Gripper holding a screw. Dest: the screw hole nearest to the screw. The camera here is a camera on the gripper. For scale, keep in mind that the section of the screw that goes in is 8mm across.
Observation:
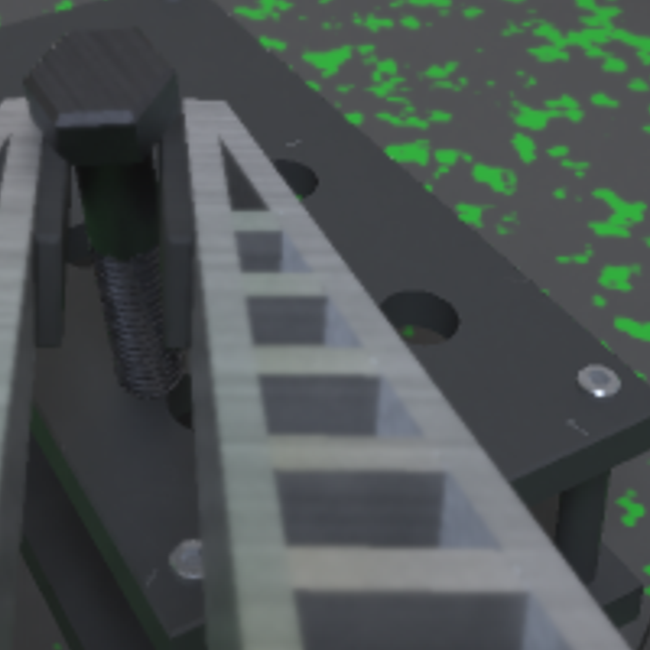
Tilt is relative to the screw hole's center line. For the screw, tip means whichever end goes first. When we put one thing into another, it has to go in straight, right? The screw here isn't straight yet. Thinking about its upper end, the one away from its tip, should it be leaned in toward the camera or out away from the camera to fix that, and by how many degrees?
Out away from the camera, 11 degrees.
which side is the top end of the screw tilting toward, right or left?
left
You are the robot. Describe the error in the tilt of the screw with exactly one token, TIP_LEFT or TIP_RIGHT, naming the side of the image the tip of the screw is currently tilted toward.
TIP_RIGHT
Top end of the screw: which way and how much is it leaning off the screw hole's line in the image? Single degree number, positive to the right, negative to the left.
-4°
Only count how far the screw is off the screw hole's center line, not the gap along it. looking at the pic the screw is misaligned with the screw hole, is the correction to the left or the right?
to the right
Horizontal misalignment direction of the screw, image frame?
left
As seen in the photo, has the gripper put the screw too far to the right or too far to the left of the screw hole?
It has put it too far to the left.
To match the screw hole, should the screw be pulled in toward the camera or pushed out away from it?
Pulled in
